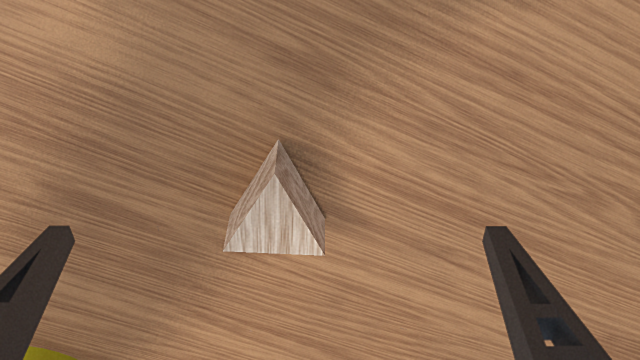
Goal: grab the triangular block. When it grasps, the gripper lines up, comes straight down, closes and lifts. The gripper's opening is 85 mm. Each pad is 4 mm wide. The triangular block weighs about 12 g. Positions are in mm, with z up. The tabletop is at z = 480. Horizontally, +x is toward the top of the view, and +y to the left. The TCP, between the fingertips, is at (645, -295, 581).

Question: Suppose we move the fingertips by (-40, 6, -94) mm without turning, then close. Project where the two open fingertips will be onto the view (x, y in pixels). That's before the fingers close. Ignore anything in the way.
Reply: (171, 136) and (394, 136)

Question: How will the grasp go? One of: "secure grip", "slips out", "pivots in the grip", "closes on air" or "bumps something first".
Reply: closes on air
